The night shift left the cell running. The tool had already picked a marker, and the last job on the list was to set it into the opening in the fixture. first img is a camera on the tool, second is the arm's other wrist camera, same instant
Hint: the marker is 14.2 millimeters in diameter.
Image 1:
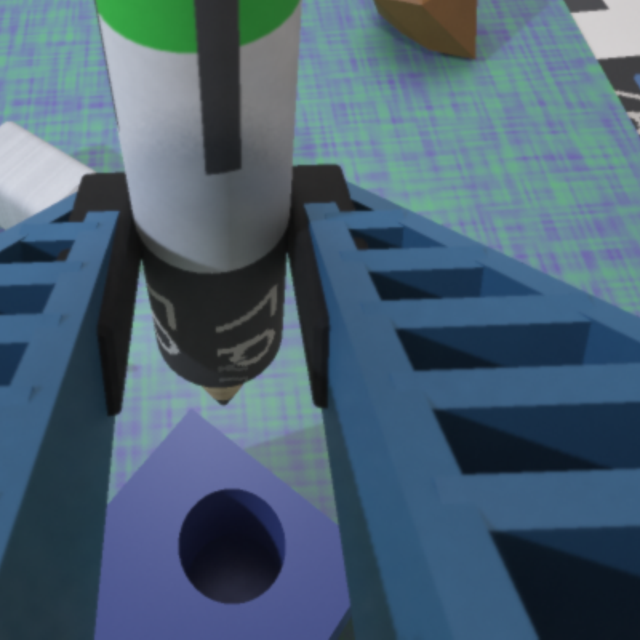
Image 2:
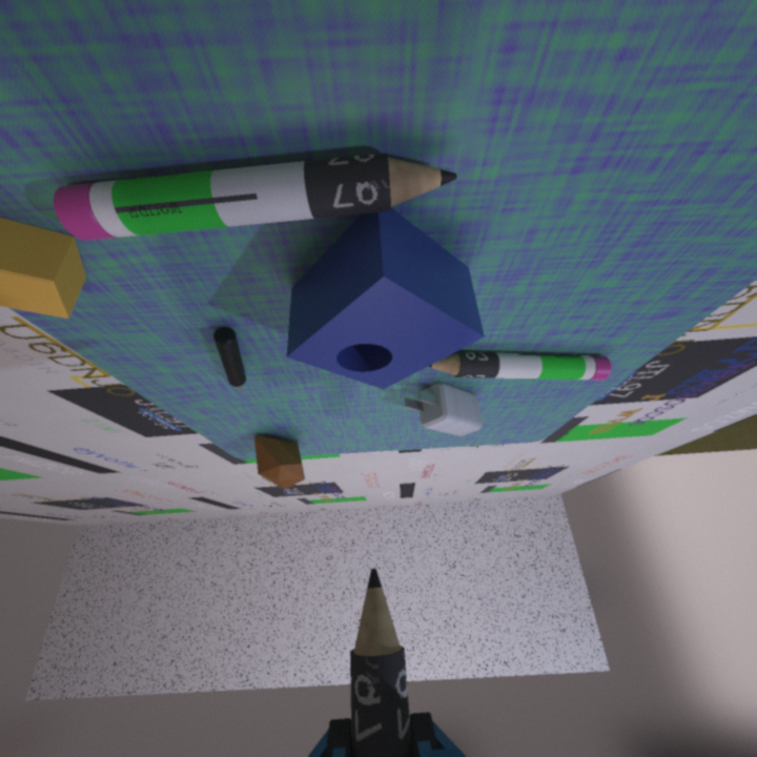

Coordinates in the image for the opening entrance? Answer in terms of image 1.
(231, 543)

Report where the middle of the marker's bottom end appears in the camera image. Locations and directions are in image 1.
(223, 400)

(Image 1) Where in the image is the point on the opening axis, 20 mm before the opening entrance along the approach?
(230, 510)

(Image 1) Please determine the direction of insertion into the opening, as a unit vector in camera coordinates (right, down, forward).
[0.04, 0.66, 0.75]

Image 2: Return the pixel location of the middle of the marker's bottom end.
(373, 568)

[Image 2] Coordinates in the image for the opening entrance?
(364, 358)

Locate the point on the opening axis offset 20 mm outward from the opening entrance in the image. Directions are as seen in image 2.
(366, 408)

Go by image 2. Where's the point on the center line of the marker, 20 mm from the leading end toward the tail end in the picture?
(377, 656)

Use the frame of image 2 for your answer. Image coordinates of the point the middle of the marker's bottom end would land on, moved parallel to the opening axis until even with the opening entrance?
(364, 356)

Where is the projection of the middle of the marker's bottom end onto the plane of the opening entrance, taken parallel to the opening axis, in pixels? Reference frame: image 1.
(231, 554)

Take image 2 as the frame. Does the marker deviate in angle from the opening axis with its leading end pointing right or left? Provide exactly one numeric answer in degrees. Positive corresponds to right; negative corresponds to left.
-0.2

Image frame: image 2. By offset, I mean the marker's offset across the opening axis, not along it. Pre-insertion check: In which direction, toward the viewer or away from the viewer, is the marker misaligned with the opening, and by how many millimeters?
Toward the viewer, 2 mm

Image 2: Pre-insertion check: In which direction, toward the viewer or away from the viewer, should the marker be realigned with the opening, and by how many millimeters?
Away from the viewer, 2 mm
